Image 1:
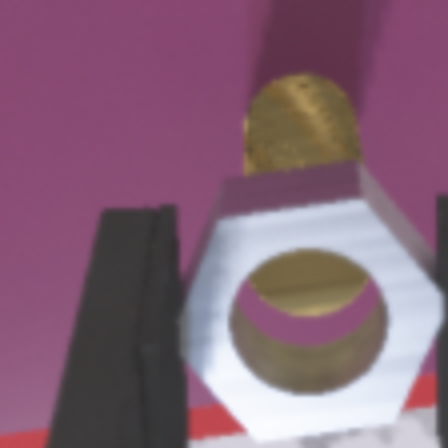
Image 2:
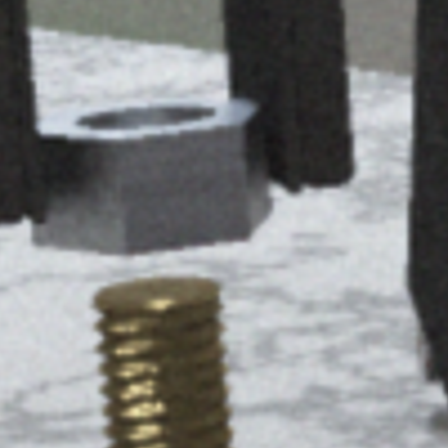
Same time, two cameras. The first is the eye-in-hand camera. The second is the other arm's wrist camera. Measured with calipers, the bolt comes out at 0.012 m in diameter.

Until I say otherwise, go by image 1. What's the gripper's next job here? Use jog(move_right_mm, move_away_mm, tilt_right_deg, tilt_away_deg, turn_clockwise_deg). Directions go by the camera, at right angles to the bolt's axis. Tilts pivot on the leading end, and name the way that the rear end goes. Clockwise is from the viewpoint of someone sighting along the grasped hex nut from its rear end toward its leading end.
jog(0.2, 0.2, 0, 0, 0)
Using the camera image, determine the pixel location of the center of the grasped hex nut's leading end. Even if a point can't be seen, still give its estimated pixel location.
(307, 276)
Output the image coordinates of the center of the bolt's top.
(308, 256)
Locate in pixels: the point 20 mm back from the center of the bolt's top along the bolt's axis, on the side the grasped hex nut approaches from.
(314, 349)
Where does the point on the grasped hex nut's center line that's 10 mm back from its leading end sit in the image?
(308, 322)
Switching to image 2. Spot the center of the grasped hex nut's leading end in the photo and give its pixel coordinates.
(154, 231)
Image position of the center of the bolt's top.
(156, 289)
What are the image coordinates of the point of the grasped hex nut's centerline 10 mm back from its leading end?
(145, 119)
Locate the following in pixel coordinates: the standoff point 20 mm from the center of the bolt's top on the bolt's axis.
(136, 64)
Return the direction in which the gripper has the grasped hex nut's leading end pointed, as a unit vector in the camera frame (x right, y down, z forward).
[0.09, 0.98, 0.16]
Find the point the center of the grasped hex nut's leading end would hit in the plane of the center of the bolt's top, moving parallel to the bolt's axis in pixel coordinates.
(159, 289)
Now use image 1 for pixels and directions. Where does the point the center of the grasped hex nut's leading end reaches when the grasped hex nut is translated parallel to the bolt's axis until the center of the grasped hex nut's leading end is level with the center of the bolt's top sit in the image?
(305, 254)
